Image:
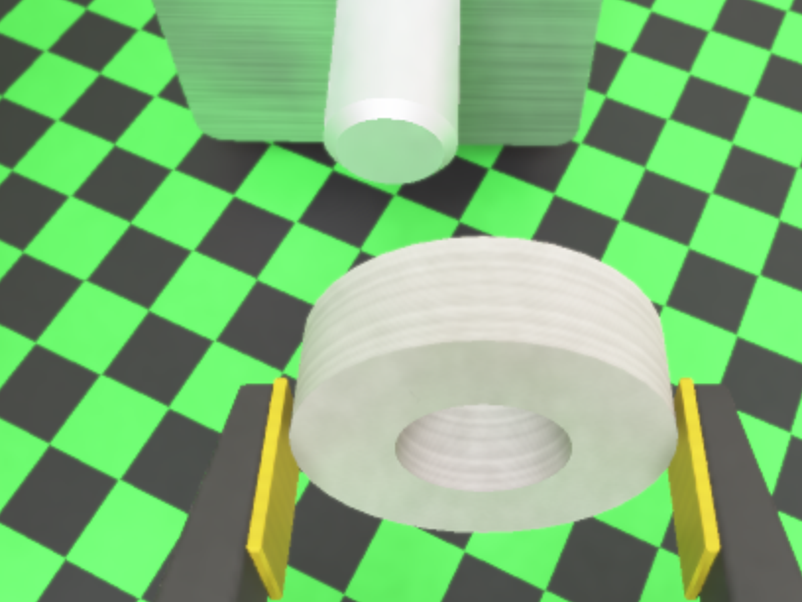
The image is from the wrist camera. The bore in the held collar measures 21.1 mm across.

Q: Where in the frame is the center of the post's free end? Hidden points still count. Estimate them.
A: (390, 152)

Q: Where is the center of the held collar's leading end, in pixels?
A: (483, 352)

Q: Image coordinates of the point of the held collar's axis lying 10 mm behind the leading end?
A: (483, 420)

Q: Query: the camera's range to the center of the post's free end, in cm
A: 14.5 cm

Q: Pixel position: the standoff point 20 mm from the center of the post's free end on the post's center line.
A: (382, 268)

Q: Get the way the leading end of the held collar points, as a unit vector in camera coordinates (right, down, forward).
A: [0.00, -0.76, 0.65]

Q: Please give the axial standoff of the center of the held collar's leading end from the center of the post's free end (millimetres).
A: 34.1 mm

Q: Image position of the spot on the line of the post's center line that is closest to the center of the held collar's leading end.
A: (377, 361)

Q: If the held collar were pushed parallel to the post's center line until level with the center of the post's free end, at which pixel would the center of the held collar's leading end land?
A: (483, 140)

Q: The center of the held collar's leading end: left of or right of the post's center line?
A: Right

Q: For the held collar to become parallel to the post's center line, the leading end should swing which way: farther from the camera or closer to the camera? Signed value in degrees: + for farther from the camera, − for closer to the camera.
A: -9

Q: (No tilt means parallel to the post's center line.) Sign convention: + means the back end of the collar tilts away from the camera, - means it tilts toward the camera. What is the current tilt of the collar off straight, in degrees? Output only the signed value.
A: -9

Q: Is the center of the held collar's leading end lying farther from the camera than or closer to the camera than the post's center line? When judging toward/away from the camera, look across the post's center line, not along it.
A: Closer

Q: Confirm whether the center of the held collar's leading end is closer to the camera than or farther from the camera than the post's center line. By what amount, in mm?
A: Closer, 3.7 mm

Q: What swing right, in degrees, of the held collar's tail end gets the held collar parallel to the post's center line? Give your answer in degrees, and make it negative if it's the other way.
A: 1

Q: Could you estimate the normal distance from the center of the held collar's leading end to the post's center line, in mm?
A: 14.2 mm
